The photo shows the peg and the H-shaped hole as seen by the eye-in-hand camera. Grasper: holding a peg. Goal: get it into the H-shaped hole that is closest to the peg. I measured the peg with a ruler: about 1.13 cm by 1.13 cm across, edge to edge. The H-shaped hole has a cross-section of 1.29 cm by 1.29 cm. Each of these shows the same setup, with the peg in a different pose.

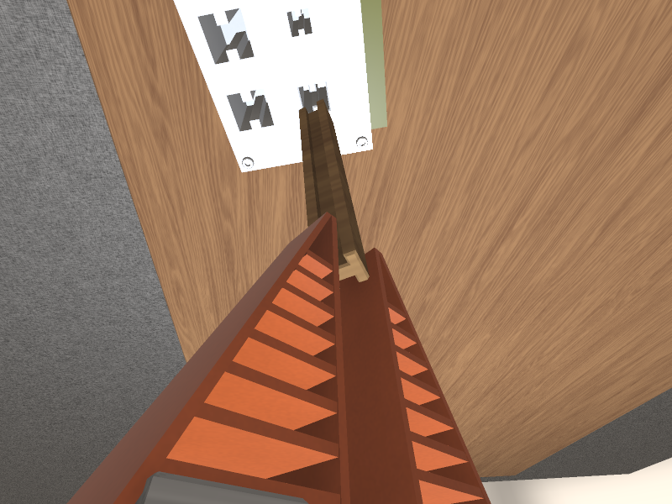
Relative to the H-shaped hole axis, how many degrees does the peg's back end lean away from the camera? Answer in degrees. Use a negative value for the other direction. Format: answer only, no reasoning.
1.0
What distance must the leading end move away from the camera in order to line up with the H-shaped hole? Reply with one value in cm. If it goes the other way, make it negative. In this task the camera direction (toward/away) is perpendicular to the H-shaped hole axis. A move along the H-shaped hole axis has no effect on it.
0.20
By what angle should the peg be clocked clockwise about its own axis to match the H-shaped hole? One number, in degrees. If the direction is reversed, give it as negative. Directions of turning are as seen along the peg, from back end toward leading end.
13.2
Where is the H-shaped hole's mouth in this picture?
[314, 99]
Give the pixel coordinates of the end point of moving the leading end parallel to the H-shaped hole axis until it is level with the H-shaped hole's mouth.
[314, 94]
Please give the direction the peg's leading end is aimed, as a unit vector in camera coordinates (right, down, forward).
[-0.11, -0.70, 0.70]

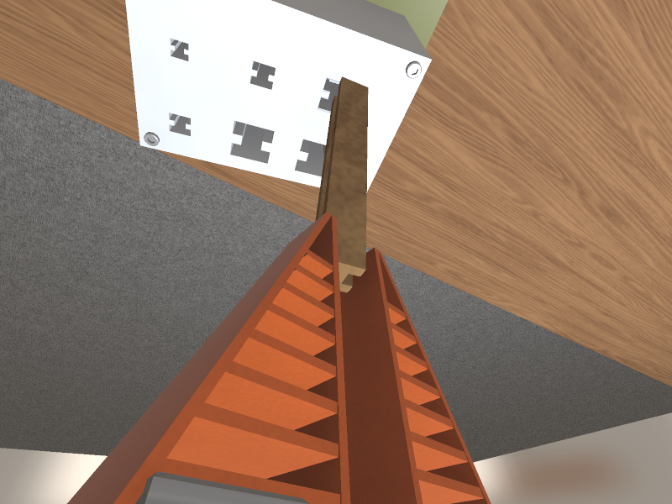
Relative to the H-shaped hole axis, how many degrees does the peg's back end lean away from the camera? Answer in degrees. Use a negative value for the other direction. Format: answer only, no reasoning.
2.5
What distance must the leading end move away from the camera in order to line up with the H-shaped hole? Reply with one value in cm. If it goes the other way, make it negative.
0.36
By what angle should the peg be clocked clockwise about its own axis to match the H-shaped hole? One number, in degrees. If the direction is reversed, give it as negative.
-2.4
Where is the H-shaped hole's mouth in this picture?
[336, 98]
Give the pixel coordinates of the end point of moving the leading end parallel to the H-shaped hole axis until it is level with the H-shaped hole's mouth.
[348, 87]
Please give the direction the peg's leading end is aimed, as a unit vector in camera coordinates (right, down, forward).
[0.06, -0.78, 0.62]

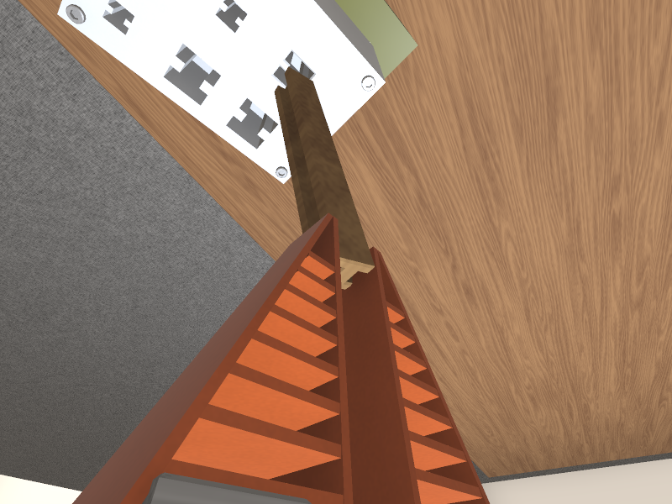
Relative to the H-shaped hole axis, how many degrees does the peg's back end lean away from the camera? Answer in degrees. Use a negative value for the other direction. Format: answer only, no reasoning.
6.1
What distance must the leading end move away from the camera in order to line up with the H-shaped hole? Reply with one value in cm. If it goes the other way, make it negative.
0.20
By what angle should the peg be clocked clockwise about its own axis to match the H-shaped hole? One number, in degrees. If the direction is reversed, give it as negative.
9.2
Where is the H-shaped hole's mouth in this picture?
[293, 74]
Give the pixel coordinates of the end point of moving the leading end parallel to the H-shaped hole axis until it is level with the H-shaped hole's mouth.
[296, 70]
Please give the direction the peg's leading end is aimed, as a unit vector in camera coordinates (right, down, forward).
[-0.21, -0.79, 0.57]

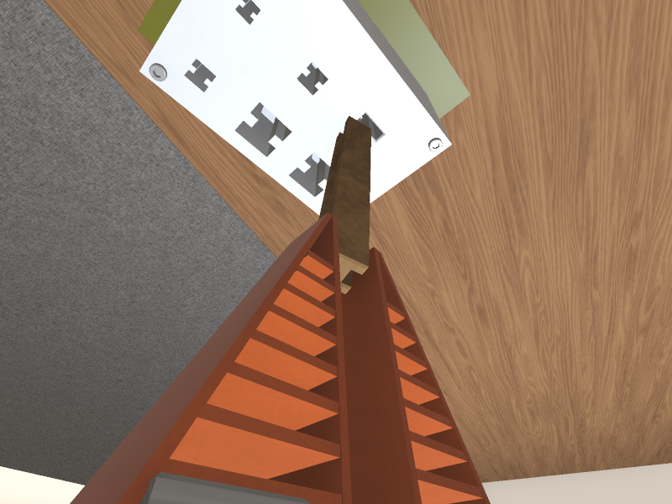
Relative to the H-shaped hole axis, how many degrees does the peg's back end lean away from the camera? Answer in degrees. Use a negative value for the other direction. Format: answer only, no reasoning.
-5.3
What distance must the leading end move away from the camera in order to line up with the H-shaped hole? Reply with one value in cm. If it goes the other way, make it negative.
0.15
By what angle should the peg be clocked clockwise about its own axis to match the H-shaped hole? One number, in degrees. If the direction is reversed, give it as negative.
18.4
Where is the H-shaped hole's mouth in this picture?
[363, 133]
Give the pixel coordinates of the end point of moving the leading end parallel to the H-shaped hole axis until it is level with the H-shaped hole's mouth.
[353, 132]
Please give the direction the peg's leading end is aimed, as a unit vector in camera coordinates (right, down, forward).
[0.09, -0.64, 0.76]

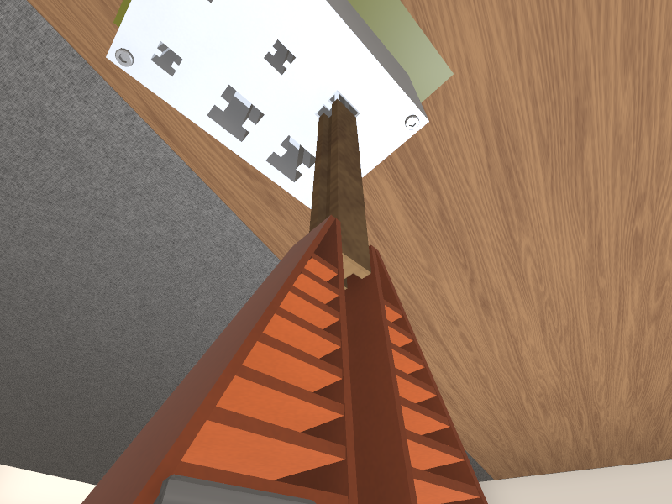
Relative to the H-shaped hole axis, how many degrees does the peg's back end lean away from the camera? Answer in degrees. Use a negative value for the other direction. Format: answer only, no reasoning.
0.0
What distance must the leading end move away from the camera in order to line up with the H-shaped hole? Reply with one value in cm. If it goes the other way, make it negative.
0.00
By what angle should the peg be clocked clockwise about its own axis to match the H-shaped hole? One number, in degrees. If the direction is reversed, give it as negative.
0.0
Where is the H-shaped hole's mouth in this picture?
[337, 113]
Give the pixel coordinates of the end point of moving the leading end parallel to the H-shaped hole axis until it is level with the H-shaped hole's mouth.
[337, 113]
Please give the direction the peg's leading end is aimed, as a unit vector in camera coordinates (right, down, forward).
[0.00, -0.70, 0.71]

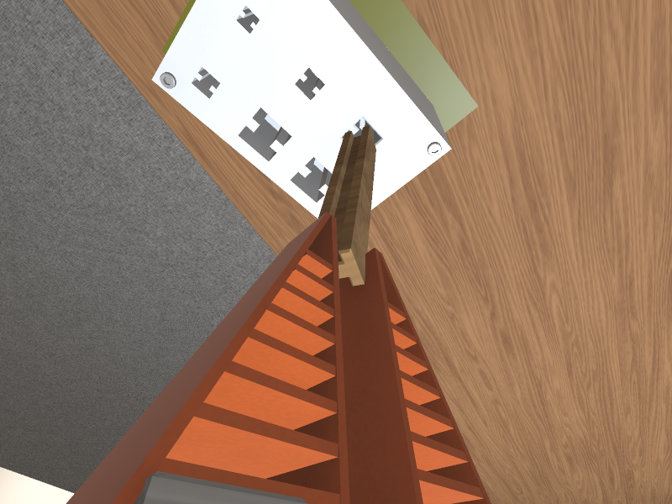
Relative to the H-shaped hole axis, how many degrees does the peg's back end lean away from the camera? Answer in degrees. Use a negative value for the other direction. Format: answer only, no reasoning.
-2.4
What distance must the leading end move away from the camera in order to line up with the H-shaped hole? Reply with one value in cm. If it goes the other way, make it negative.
-0.04
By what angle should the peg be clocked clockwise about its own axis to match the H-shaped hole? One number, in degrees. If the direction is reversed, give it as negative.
-26.3
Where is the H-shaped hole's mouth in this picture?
[361, 138]
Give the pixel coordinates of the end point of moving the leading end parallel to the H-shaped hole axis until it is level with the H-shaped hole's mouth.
[361, 138]
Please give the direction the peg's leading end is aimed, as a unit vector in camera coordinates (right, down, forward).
[0.13, -0.61, 0.79]

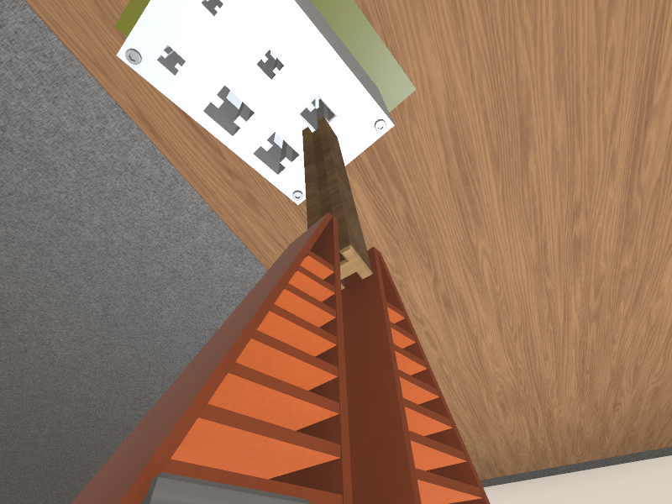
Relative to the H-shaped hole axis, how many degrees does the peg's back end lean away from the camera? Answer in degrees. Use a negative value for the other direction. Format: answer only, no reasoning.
-2.9
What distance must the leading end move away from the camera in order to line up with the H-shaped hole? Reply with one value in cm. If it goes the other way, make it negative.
0.29
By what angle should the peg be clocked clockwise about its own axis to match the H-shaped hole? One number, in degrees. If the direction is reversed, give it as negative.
-10.5
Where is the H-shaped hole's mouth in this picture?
[317, 115]
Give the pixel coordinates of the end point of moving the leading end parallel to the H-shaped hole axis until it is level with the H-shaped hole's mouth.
[319, 109]
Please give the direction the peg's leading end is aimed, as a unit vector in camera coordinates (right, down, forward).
[-0.10, -0.63, 0.77]

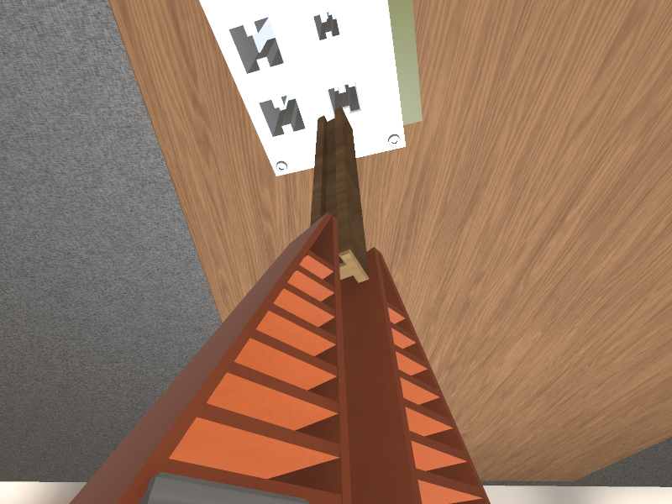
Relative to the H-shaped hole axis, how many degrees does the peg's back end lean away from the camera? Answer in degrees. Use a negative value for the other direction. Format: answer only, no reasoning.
-2.0
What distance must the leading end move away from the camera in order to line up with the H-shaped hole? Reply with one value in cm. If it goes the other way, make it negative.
-0.09
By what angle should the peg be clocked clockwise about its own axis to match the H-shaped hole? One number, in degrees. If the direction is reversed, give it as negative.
12.8
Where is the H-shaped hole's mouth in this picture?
[344, 100]
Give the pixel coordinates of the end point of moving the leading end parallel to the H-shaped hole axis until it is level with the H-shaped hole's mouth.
[335, 102]
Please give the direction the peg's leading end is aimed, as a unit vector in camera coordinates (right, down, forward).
[-0.01, -0.68, 0.74]
